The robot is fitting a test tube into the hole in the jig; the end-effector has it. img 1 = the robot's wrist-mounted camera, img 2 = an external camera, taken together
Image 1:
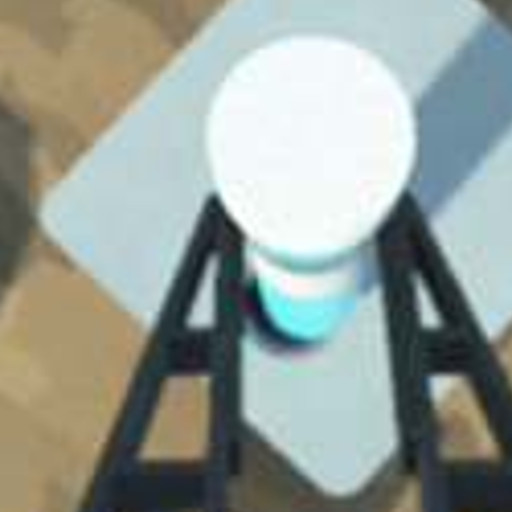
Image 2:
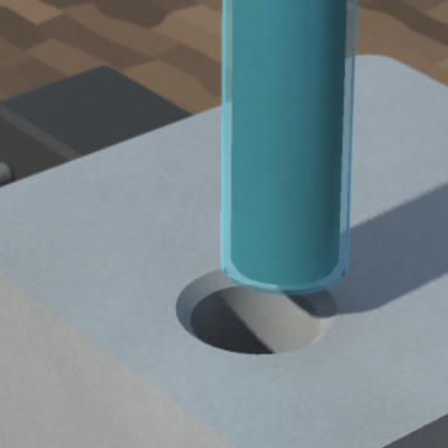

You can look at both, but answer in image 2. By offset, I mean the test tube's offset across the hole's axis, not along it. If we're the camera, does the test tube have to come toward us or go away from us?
toward us
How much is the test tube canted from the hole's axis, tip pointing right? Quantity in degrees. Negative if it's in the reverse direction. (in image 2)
+1.1
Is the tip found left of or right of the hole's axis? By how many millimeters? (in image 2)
3 mm right
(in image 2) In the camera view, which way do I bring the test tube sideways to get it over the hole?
To the left
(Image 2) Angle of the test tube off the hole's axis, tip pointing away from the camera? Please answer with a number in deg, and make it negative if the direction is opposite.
-9.2
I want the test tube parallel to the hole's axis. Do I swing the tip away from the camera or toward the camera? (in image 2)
Away
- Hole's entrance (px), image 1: (291, 301)
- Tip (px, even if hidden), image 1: (310, 291)
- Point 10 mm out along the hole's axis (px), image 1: (292, 304)
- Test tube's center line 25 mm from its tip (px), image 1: (310, 271)
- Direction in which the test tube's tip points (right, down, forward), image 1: [0.03, 0.24, 0.97]
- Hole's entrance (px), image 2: (256, 308)
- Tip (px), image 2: (284, 272)
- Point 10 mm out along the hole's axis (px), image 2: (258, 235)
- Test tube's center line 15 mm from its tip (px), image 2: (286, 151)
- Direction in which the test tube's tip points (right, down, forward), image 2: [-0.01, 0.92, 0.40]
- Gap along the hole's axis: 4 mm
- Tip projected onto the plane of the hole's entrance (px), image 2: (283, 302)
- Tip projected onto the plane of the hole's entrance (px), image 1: (309, 290)
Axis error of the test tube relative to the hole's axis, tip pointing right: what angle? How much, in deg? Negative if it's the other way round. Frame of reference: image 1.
+1.9
